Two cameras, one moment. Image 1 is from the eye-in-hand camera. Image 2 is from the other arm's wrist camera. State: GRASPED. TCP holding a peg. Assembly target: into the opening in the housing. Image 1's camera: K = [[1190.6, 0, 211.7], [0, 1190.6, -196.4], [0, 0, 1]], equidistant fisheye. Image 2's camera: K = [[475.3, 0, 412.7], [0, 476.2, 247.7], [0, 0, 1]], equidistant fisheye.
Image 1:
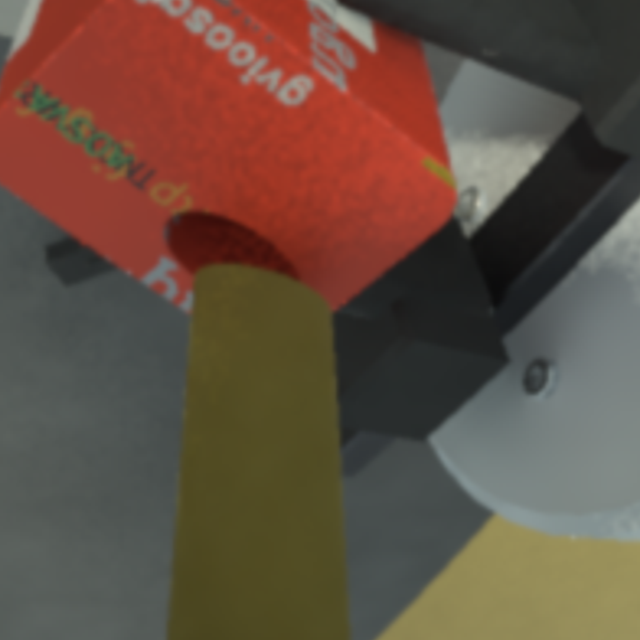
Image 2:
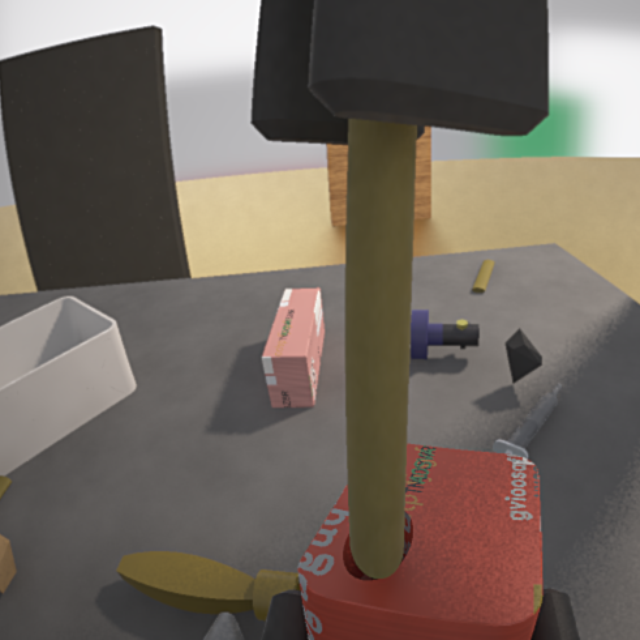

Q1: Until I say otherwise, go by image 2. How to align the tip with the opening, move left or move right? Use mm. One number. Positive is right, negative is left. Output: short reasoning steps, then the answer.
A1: Tip at [376, 539], opening at [379, 539]
Gap along the axis ≈ 2.8 mm
Pushed straight in, it lands at [376, 557]
Its miss has a component of 2.7 px left
Scale that way ≈ 8.77 px/mm
Offset = 2.7 / 8.77 = 0.3 mm
=> +0.3
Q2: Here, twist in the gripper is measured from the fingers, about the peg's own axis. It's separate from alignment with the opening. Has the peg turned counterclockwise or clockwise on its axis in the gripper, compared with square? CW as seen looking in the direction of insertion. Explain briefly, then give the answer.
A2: Across its tip, its midline runs from [350, 539] to [403, 538]
Square in the fingers, that would run from [352, 546] to [399, 532]
So it's rolled about 24° clockwise
=> Clockwise
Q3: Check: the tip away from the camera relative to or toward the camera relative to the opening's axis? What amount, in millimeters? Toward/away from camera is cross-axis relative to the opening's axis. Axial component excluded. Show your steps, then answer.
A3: Image 2: tip at [376, 539], opening at [379, 539]
Image 1: tip at [263, 296], opening at [233, 260]
Let g be the gap along the axis, d the offset away from image 2's camera, and s the offset to the right in image 2
s ≈ -0.3 mm
In image 2 it looks 0.0 mm out along the axis: 0.74 g + 0.67 d = 0.0
In image 1 it looks 3.0 mm out along the axis: 0.65 g - 0.32 d - 0.69 s = 3.0
Solving: g = 2.8 mm, d = -3.1 mm
=> Toward, 3.1 mm
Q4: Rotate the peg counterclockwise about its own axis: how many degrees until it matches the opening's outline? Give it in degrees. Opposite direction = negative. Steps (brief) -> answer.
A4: Across its tip, its midline runs from [350, 539] to [403, 538]
Matched to the opening, that would run from [351, 534] to [402, 544]
So it's rolled about 18° counterclockwise
=> -18
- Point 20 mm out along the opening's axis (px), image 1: [227, 433]
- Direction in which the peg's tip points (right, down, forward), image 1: [0.04, -0.32, 0.95]
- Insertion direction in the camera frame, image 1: [0.04, -0.32, 0.95]
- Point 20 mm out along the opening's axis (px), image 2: [379, 390]
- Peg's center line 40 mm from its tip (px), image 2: [381, 152]
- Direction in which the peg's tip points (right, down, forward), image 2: [-0.03, 0.99, 0.12]
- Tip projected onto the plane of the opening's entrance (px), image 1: [263, 275]
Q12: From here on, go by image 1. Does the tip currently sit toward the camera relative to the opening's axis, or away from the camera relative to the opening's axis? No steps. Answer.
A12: Away
